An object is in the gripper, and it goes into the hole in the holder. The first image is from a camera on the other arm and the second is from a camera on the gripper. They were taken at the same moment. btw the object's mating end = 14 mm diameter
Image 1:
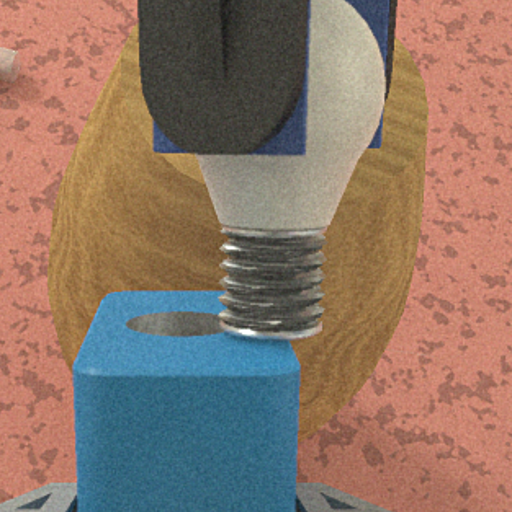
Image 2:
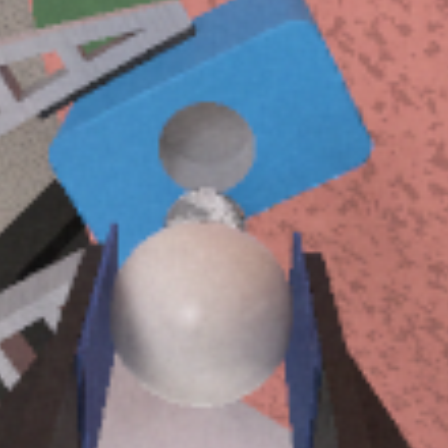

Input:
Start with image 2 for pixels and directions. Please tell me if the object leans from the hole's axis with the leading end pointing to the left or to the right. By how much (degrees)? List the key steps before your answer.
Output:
Leading end at (205, 226)
30 mm back along its center line: (201, 314)
If it were straight, that would be at (201, 312)
The difference has a component of 0.1 px to the right
At about 7.34 px/mm, that's 0.1 / 7.34 = 0.0 mm
Its back end leans asin(0.0 / 30) = 0° that way
So: 0°
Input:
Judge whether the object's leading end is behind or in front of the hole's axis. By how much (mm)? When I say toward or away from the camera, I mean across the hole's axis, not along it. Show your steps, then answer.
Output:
Image 2: leading end at (205, 226), hole at (206, 148)
Image 1: leading end at (270, 329), hole at (181, 323)
Let g be the gap along the axis, d the offset away from image 2's camera, and s the offset to the right in image 2
s ≈ 0.5 mm
In image 2 it looks 12.7 mm out along the axis: 0.32 g + 0.95 d = 12.7
In image 1 it looks -0.8 mm out along the axis: 0.98 g - 0.11 d + 0.19 s = -0.8
Solving: g = 0.6 mm, d = 13.2 mm
So: behind, 13.2 mm
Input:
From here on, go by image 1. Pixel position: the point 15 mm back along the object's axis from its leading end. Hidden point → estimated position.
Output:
(274, 214)
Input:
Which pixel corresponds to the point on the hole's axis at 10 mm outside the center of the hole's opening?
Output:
(181, 251)
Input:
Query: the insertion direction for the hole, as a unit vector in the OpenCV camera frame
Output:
[0.00, 0.96, 0.28]
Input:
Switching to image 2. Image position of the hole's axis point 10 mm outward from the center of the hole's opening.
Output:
(205, 169)
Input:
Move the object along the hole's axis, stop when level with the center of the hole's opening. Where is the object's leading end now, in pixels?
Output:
(205, 224)
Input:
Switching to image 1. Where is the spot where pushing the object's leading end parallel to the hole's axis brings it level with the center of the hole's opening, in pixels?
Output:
(270, 333)
